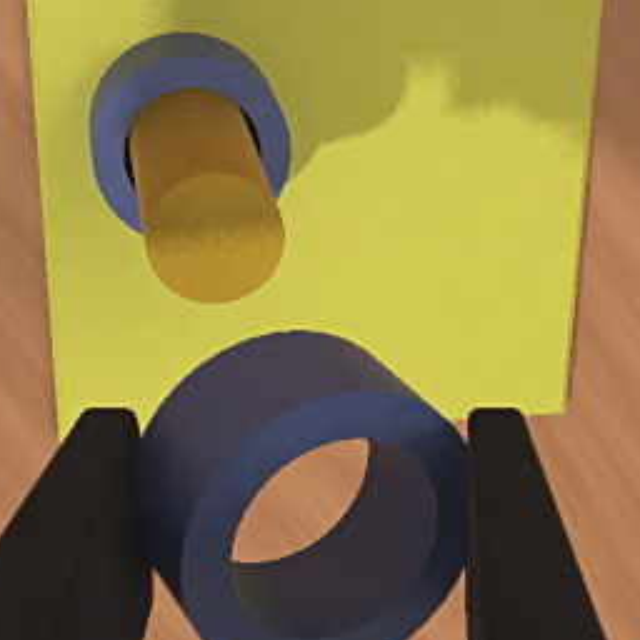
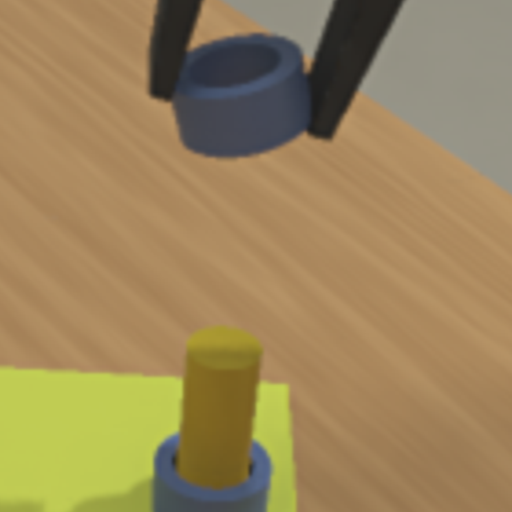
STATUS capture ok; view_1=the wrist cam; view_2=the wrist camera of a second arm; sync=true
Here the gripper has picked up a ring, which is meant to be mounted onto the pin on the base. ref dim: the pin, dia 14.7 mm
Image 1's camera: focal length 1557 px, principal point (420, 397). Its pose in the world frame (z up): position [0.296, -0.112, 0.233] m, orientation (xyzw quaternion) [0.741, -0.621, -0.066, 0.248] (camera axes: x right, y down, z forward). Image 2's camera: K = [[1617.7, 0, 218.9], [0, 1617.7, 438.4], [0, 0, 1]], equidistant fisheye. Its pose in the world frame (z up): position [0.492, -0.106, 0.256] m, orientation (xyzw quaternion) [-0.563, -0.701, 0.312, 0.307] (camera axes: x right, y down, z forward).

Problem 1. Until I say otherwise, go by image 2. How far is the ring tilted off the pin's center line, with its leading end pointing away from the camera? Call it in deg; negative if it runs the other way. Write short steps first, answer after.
Leading end at (246, 124)
10 mm back along its center line: (235, 74)
If it were straight, that would be at (251, 73)
The difference has a component of 0.9 px closer to the camera
At about 2.44 px/mm, that's 0.9 / 2.44 = 0.4 mm
Its tail end leans asin(0.4 / 10) = 2° that way, so its leading end points farther from the camera
Answer: +2
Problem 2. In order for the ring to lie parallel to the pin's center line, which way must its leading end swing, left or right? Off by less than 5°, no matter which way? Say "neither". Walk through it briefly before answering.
Leading end at (246, 124)
10 mm back along its center line: (235, 74)
If it were straight, that would be at (251, 73)
The difference has a component of 15.2 px left
At about 5.79 px/mm, that's 15.2 / 5.79 = 2.6 mm
Its tail end leans asin(2.6 / 10) = 15° that way, so its leading end points right
Answer: left
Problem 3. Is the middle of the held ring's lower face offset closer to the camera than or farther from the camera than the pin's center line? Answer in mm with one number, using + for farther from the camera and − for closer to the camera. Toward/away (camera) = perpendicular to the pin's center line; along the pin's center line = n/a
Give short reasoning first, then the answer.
Image 2: leading end at (246, 124), pin at (224, 347)
Image 1: leading end at (274, 470), pin at (215, 239)
Let g be the gap along the axis, d the offset away from image 2's camera, and s the offset to the right in image 2
s ≈ -0.1 mm
In image 2 it looks 39.6 mm out along the axis: 0.82 g + 0.57 d = 39.6
In image 1 it looks 18.6 mm out along the axis: 0.37 g + 0.89 d - 0.27 s = 18.6
Solving: g = 47.5 mm, d = 1.1 mm
Answer: +1.1
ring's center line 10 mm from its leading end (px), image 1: (326, 529)
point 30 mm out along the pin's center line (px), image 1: (248, 362)
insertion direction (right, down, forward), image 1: [-0.21, -0.45, 0.87]
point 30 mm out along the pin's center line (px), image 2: (237, 212)
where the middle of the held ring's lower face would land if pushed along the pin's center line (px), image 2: (224, 344)
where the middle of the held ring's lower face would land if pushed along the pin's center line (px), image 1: (215, 249)
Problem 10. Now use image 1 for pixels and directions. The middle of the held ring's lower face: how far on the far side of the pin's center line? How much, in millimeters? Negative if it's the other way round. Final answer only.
+1.1
